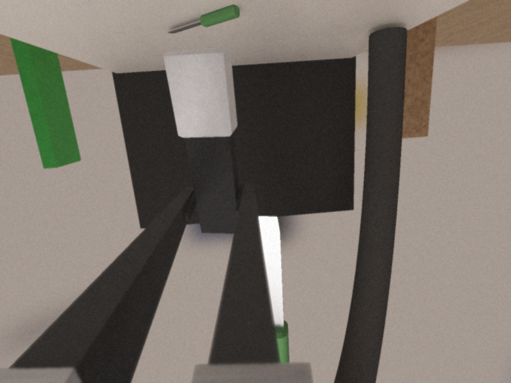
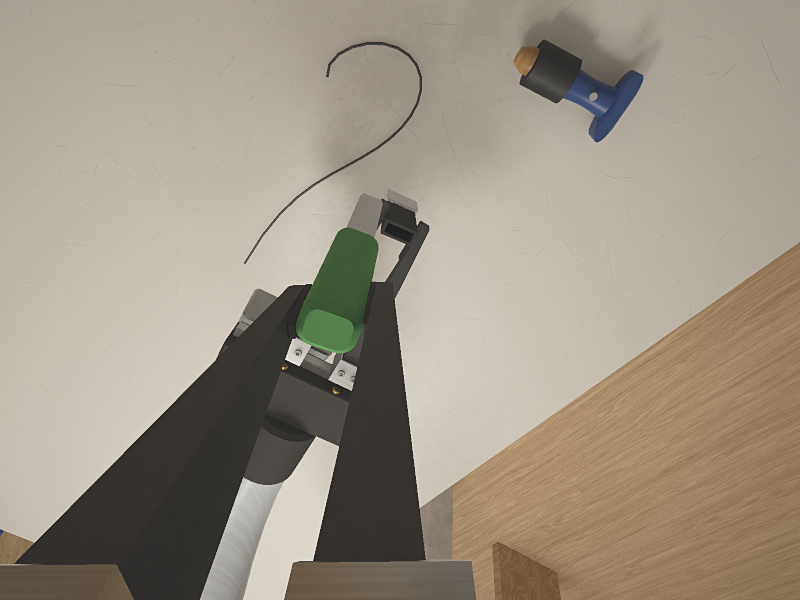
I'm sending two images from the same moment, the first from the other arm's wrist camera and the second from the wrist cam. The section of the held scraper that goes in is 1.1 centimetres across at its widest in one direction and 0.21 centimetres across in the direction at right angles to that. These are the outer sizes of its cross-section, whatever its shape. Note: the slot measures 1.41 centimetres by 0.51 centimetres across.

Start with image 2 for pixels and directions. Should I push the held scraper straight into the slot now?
Not yet. Swing the held scraper's tail end 3° toward the top of the picture, pivoting on its tip. Move the held scraper 13 mm to the right and 18 mm toward the bottom of the picture. Then slide it straight in.

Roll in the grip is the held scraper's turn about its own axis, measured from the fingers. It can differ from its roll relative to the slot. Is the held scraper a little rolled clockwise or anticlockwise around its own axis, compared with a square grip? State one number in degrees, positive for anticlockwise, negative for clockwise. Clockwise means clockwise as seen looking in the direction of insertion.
-25
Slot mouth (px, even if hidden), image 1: [222, 228]
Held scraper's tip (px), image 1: [267, 216]
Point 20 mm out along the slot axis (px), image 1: [227, 263]
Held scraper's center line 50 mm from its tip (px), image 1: [272, 298]
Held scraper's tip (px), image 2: [372, 197]
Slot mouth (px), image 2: [399, 232]
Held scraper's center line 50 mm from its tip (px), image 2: [361, 229]
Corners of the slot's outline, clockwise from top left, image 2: [388, 222], [414, 233], [409, 242], [384, 231]
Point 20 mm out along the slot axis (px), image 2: [399, 244]
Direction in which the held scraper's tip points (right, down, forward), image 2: [0.03, -0.44, 0.90]
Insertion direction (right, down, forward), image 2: [0.00, -0.40, 0.92]
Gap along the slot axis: 0 mm
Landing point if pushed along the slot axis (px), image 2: [372, 197]
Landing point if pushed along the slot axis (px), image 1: [267, 215]
